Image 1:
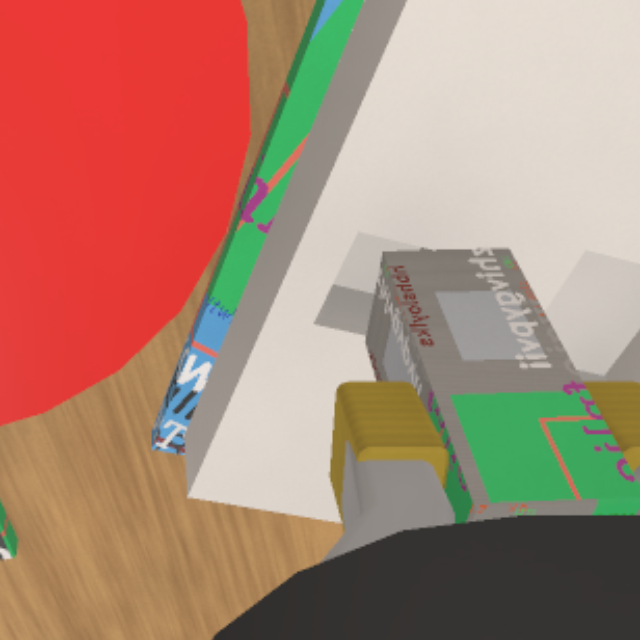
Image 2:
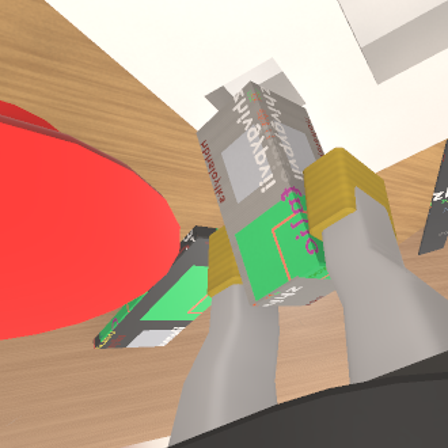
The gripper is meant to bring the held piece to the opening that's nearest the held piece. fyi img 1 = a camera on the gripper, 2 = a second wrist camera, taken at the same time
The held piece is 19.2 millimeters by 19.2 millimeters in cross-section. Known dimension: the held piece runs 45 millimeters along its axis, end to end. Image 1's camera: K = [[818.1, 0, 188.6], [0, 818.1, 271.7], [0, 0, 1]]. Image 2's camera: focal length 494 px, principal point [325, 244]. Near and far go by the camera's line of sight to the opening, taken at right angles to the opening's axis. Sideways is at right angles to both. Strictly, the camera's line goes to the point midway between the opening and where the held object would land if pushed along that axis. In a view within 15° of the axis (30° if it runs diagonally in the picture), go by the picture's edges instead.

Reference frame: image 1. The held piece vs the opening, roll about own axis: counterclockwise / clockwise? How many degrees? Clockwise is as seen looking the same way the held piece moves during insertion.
counterclockwise, 17.1°
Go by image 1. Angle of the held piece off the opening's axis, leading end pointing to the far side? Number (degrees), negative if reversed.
-5.1
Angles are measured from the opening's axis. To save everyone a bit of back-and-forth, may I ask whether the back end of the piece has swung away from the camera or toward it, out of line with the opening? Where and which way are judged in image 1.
Away
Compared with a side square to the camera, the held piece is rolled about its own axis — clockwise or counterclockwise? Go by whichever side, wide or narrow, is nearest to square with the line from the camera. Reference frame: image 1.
clockwise
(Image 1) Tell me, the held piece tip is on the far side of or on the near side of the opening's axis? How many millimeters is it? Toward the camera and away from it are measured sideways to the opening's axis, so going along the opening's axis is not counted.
near side, 6 mm
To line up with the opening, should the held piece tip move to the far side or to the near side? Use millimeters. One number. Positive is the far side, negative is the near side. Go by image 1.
6
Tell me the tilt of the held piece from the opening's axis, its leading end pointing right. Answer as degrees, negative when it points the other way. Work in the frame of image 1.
2.9
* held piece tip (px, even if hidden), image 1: [433, 295]
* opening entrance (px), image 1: [387, 291]
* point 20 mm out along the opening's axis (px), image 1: [419, 365]
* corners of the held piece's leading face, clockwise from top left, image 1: [384, 251], [504, 248], [477, 335], [367, 338]
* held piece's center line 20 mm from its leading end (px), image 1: [471, 390]
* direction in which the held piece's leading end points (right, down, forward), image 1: [-0.04, -0.64, 0.77]
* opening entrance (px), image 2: [257, 100]
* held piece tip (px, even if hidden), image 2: [251, 118]
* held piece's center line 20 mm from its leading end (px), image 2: [277, 188]
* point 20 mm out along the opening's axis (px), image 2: [275, 159]
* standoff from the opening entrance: 13 mm
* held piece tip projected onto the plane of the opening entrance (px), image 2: [240, 79]
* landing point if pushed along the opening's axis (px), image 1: [410, 250]
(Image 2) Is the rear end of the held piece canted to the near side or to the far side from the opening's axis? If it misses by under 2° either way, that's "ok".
far side
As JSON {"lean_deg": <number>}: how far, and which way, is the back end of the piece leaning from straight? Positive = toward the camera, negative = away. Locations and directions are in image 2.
{"lean_deg": -4.9}
